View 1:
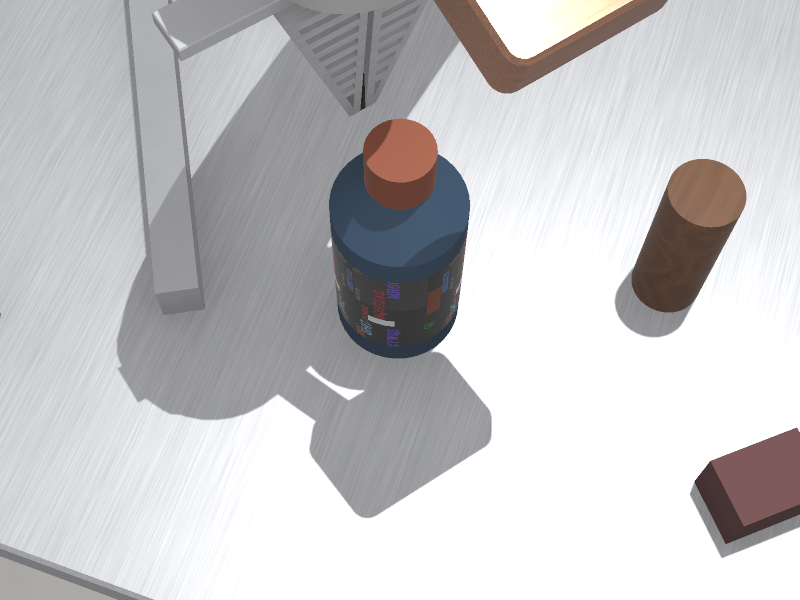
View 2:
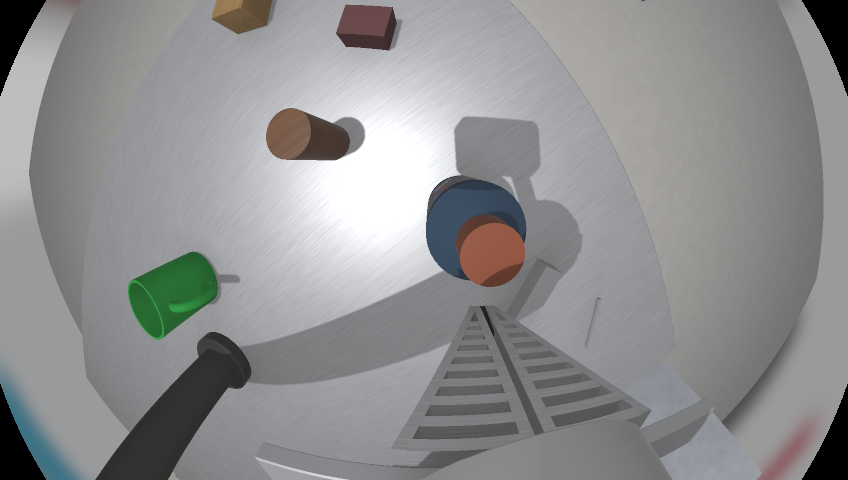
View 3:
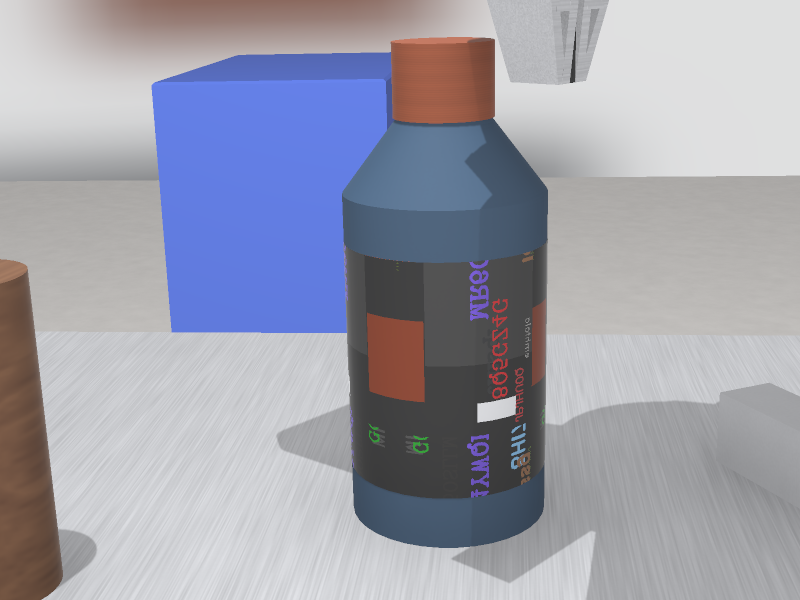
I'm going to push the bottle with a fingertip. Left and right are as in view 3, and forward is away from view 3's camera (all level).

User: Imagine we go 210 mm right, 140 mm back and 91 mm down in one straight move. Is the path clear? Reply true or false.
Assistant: true
